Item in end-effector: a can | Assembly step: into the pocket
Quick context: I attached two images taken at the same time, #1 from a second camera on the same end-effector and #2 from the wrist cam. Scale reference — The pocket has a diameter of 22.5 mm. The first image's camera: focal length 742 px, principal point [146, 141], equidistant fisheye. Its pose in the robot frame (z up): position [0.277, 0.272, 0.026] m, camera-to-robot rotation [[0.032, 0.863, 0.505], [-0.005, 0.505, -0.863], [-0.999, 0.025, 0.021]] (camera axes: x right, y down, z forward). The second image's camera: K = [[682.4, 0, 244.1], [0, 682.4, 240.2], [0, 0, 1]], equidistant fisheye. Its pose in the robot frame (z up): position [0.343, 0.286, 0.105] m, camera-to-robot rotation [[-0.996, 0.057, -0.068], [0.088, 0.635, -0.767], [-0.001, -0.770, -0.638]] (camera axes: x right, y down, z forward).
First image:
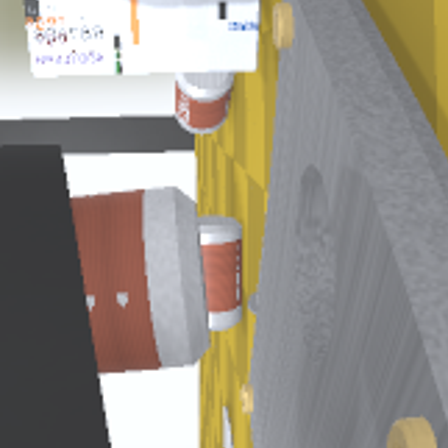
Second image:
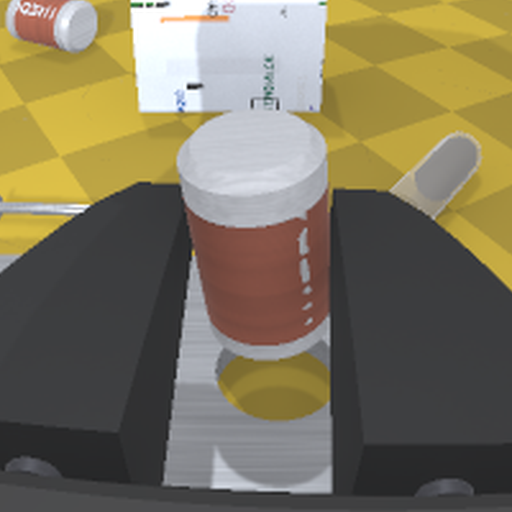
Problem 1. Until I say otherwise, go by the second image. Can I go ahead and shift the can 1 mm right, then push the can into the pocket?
Not yet. Tilt the can's tail end 6° right, pivoting on its leading end. Then make that move, and push it straight in.

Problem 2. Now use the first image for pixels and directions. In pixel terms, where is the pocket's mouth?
[312, 264]

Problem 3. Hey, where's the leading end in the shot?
[202, 273]

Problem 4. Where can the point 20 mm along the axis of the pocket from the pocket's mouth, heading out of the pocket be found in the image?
[134, 270]

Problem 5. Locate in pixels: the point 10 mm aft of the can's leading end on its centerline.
[115, 282]

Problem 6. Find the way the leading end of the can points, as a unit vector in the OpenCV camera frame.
[0.99, -0.12, -0.08]

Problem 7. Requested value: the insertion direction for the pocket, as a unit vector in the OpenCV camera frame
[1.00, -0.02, -0.02]

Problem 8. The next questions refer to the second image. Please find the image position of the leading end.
[271, 320]

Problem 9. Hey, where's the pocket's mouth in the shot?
[278, 370]

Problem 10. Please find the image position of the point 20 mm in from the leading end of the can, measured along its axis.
[260, 228]

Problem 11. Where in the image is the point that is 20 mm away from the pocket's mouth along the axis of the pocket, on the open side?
[282, 290]

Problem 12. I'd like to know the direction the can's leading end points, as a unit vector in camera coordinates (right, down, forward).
[0.11, 0.76, 0.64]

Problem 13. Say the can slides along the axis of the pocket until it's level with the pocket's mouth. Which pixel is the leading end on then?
[269, 367]

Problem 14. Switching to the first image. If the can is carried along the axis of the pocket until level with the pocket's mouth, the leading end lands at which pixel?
[310, 269]
